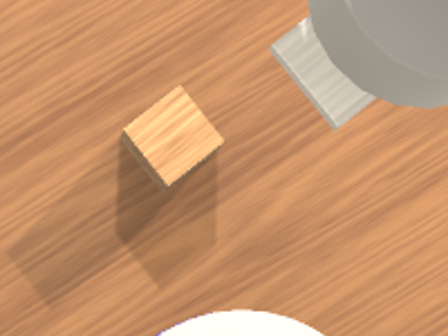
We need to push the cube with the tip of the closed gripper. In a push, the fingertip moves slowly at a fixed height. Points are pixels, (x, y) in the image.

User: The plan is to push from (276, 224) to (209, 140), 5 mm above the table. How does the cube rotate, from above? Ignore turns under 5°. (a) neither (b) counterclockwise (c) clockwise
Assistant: b
